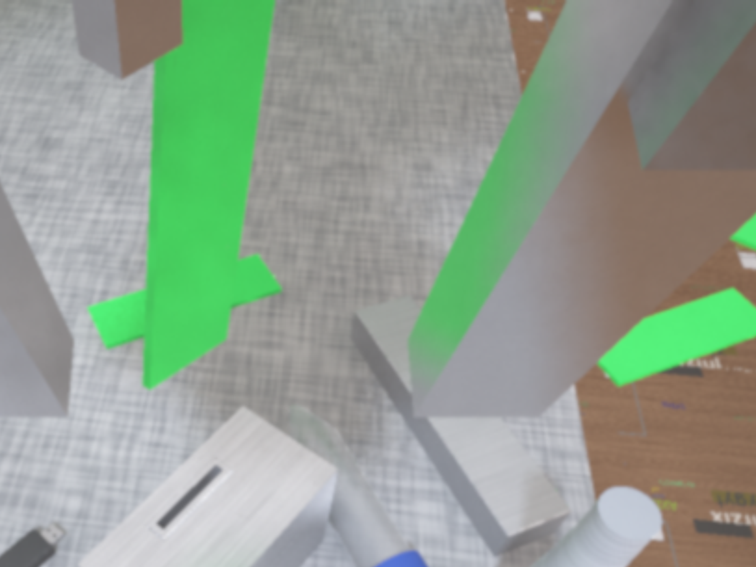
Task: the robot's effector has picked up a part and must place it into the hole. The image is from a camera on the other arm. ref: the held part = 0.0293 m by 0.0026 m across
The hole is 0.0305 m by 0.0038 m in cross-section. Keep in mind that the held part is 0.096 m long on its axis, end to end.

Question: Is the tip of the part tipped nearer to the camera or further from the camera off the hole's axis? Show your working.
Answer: Tip at (186, 361)
50 mm back along its center line: (203, 179)
If it were straight, that would be at (170, 197)
The difference has a component of 19.8 px further from the camera
At about 3.09 px/mm, that's 19.8 / 3.09 = 6.4 mm
Its back end leans asin(6.4 / 50) = 7° that way, so its tip points nearer to the camera
So: nearer

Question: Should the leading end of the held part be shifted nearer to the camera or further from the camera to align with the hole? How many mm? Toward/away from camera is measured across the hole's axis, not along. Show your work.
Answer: Tip at (186, 361), hole at (190, 496)
Gap along the axis ≈ 71.7 mm
Pushed straight in, it lands at (199, 501)
Its miss has a component of 6.2 px nearer to the camera
Scale that way ≈ 2.56 px/mm
Offset = 6.2 / 2.56 = 2.4 mm
So: further, 2.4 mm

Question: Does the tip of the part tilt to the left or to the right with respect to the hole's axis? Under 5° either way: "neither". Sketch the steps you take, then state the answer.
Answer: Tip at (186, 361)
50 mm back along its center line: (203, 179)
If it were straight, that would be at (170, 197)
The difference has a component of 34.9 px to the right
At about 4.91 px/mm, that's 34.9 / 4.91 = 7.1 mm
Its back end leans asin(7.1 / 50) = 8° that way, so its tip points to the left
So: left

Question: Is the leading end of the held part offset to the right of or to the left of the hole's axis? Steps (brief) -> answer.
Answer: Tip at (186, 361), hole at (190, 496)
Gap along the axis ≈ 71.7 mm
Pushed straight in, it lands at (199, 501)
Its miss has a component of 8.2 px to the right
Scale that way ≈ 2.96 px/mm
Offset = 8.2 / 2.96 = 2.8 mm
So: right
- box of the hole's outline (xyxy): [155, 464, 223, 529]
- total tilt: 11°
